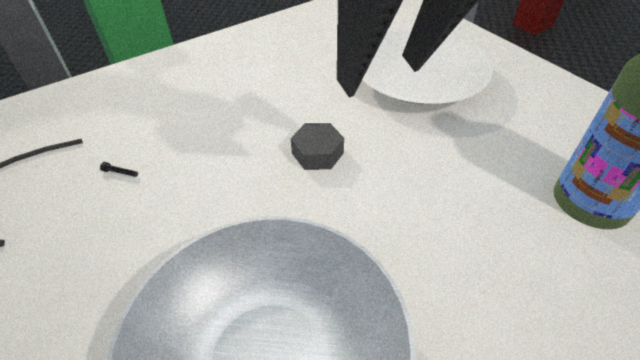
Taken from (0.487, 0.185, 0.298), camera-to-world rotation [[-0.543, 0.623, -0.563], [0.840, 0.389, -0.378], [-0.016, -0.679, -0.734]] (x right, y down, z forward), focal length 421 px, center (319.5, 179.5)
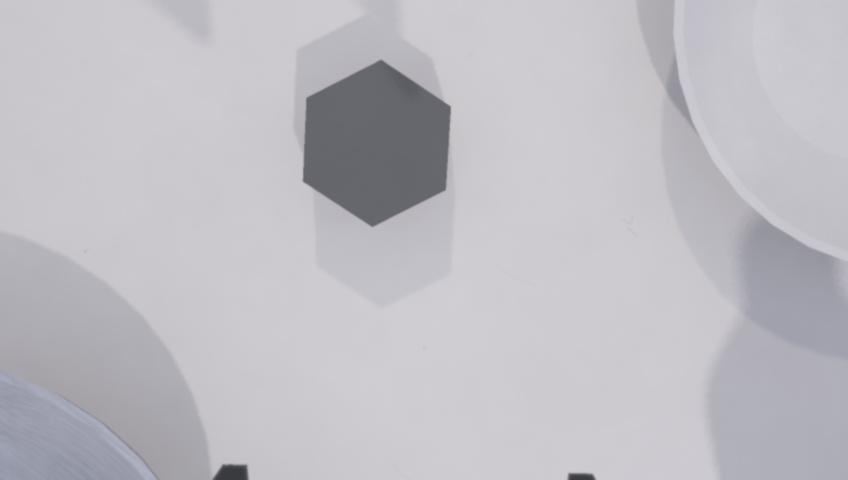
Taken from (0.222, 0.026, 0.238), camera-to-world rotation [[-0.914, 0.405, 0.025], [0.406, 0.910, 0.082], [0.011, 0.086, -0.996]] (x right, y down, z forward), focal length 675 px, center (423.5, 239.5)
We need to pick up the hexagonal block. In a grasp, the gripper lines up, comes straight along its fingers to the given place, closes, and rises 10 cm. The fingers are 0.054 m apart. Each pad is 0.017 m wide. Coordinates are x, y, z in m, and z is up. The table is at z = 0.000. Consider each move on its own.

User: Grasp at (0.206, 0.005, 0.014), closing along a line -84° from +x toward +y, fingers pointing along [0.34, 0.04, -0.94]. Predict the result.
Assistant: A finger catches its edge, and pushes it aside.

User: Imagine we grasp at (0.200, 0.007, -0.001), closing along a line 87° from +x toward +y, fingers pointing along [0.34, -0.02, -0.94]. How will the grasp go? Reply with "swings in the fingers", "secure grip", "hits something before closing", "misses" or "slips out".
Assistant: hits something before closing

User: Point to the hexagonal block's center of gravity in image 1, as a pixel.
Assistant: (317, 145)

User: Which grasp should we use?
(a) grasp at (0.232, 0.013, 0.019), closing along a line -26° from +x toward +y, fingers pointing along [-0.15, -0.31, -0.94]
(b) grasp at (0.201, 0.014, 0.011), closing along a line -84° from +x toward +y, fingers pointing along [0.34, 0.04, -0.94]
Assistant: (a)

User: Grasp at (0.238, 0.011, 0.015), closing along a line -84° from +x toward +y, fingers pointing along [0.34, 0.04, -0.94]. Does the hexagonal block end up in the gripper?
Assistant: Yes

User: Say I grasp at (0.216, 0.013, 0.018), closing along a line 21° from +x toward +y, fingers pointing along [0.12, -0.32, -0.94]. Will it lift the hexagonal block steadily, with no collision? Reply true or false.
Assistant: false

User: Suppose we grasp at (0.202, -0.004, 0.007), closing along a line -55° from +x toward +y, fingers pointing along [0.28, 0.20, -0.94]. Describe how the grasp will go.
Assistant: A finger catches its edge, and pushes it aside.

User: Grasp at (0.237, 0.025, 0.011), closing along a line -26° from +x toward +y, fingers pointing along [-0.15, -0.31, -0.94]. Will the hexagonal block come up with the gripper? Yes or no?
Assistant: Yes

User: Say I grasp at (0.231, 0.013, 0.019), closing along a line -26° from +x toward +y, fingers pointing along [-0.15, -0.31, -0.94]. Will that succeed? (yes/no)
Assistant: yes

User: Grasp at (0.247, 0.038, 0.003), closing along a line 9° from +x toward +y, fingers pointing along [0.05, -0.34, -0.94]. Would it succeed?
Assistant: No.
